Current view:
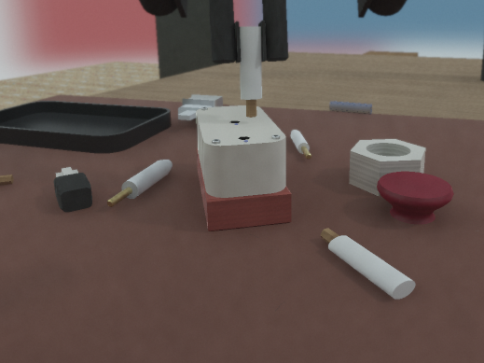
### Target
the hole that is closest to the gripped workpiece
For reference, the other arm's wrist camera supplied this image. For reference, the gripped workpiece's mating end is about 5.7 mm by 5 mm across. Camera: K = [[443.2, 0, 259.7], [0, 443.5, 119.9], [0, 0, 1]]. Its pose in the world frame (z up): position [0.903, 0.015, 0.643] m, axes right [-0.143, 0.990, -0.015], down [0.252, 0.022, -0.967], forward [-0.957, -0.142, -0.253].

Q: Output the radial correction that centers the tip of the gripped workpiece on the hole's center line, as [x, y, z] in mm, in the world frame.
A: [-1.7, -9.4, 0.0]

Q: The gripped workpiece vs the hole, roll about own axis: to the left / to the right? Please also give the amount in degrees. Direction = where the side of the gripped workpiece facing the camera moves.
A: Unclear from this view: probably between 3.0° left and 40.0° right. A closer look or another angle would help.

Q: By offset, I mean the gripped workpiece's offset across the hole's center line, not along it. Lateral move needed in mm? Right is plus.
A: -8.9 mm

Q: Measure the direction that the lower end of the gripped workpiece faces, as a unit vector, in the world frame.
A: [0.04, 0.00, -1.00]

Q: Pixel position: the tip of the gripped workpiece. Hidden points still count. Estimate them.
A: x=251, y=116

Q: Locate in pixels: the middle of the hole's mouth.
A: x=234, y=122

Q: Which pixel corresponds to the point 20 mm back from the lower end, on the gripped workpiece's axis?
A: x=251, y=78

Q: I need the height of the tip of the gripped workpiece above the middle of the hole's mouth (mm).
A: 3.7 mm

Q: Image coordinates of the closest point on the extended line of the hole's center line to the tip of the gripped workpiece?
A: x=234, y=115

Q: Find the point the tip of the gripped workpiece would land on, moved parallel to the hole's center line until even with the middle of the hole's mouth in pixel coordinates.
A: x=251, y=123

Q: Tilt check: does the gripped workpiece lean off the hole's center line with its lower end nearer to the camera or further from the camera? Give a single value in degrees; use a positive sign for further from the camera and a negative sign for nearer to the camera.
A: -2.2

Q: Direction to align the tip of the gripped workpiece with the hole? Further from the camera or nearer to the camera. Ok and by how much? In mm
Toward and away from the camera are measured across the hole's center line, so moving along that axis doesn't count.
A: further, 3.4 mm

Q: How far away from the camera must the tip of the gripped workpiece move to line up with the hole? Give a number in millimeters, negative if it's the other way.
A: +3.4

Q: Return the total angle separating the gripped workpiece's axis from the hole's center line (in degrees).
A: 2.2°
